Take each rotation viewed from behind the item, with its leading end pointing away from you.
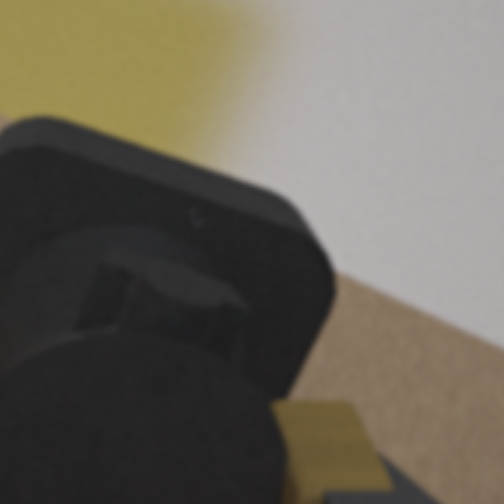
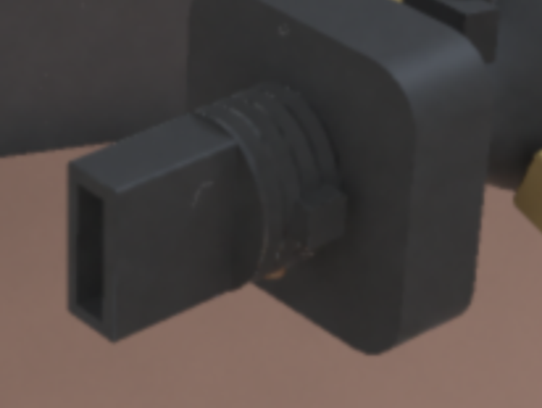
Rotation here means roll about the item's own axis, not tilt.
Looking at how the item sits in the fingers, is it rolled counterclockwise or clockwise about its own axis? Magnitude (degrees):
Clockwise, 20°

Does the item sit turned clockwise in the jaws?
Yes
